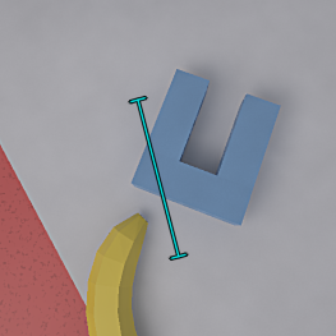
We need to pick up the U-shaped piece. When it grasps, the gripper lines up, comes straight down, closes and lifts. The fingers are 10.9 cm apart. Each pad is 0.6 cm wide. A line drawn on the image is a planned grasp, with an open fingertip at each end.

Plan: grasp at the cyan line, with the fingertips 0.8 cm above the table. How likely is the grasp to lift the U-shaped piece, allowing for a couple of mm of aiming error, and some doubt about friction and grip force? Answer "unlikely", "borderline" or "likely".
unlikely
